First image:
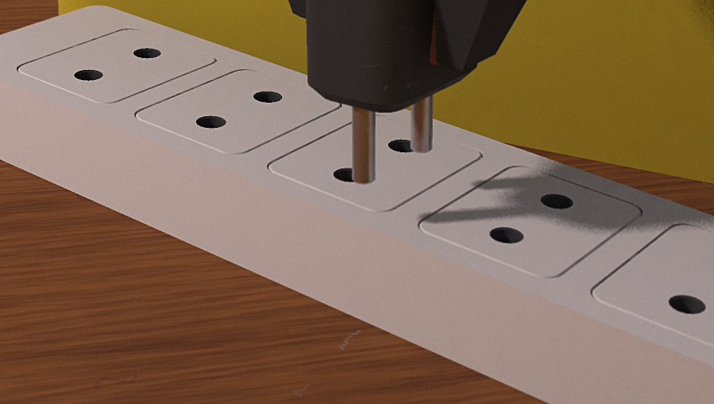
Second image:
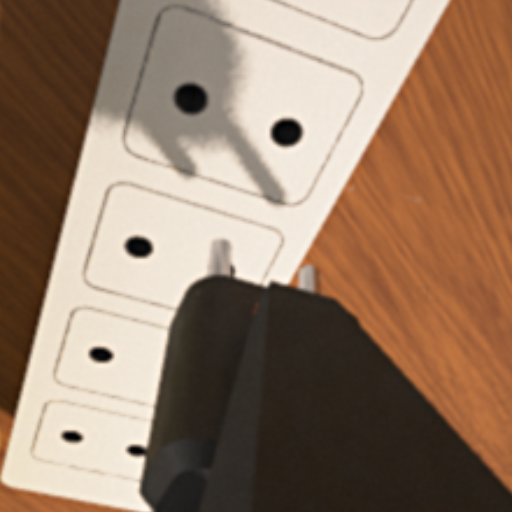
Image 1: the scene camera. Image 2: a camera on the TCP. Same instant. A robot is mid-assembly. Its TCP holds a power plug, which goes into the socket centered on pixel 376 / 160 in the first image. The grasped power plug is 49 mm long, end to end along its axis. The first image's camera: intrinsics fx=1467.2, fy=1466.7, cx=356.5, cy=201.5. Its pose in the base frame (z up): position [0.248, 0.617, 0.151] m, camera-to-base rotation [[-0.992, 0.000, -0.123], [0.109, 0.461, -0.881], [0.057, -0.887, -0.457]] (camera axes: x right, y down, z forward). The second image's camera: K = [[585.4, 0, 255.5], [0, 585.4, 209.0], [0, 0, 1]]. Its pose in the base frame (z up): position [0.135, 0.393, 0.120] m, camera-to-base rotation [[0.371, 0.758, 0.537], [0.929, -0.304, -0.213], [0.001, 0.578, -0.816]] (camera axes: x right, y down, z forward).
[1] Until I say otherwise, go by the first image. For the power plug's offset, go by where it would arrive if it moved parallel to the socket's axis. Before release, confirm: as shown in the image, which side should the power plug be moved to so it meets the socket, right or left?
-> Left
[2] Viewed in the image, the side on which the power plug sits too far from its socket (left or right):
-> Right
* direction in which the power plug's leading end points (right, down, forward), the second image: [0.03, -0.64, 0.77]
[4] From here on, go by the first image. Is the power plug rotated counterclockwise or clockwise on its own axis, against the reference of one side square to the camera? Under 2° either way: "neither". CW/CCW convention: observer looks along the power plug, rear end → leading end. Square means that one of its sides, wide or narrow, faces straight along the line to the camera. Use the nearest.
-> clockwise
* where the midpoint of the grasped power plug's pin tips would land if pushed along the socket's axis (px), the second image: x=265, y=231
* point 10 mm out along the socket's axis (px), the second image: x=175, y=290
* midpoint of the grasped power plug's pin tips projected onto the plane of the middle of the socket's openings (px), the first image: x=390, y=205
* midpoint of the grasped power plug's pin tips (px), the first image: x=393, y=165
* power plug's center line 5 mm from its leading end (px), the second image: x=265, y=276
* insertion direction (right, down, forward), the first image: [-0.06, 0.89, 0.46]
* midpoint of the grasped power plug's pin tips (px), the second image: x=266, y=258
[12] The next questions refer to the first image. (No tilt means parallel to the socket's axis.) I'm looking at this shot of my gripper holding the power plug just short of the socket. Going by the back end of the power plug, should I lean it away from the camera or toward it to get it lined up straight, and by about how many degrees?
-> Toward the camera, 3°
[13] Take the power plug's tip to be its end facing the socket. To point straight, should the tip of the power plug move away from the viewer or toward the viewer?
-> away
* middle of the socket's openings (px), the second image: x=180, y=259
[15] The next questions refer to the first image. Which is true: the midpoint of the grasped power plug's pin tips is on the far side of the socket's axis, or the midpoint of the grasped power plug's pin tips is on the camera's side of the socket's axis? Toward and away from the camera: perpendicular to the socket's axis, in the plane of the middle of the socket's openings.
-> camera's side
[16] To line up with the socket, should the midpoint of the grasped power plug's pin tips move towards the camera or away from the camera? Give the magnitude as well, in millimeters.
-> away, 19.9 mm
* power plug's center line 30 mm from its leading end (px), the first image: x=394, y=14
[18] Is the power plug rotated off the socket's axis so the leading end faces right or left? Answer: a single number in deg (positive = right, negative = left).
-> 4
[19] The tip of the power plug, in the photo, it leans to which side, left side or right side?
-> right
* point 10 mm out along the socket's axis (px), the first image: x=380, y=115
